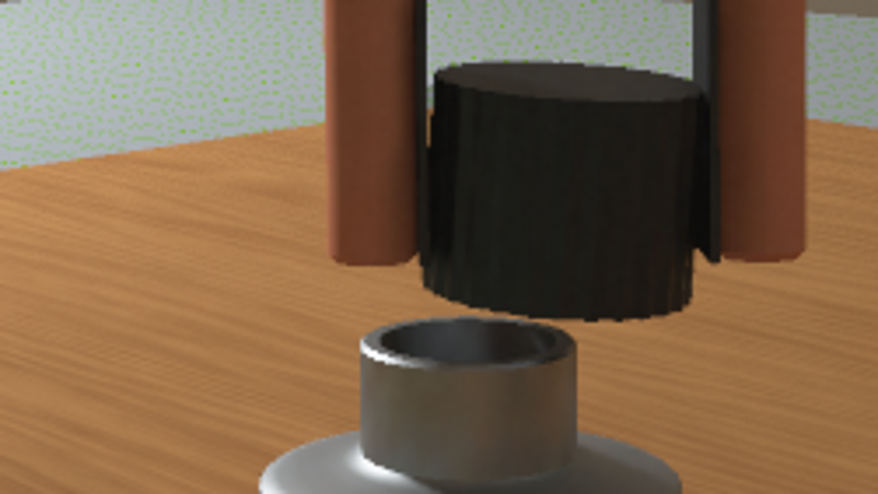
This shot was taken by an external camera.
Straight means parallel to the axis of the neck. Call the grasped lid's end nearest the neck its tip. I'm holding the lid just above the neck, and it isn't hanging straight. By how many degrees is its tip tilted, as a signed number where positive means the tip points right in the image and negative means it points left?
-4°

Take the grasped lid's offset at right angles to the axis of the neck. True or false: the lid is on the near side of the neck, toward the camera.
False

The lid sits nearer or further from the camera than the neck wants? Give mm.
Further, 4 mm.

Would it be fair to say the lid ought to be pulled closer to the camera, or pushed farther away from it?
pulled

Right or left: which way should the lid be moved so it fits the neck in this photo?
left
